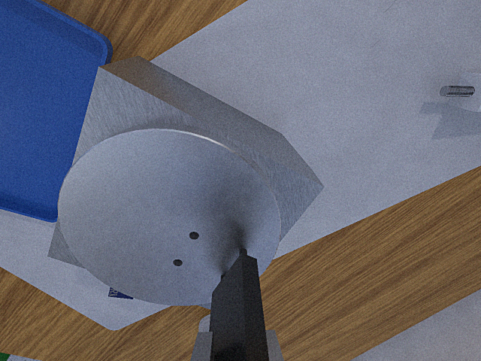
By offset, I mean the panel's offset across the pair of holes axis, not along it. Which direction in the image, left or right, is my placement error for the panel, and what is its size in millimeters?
Right, 27 mm
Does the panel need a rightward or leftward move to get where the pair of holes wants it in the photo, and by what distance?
Leftward, 27 mm
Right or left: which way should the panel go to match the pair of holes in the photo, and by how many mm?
Left, 27 mm
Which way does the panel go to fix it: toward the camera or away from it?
Toward the camera, 7 mm.
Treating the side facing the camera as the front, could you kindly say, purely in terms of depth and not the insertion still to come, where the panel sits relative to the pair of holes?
Behind it
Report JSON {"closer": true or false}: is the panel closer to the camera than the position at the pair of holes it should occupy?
{"closer": false}
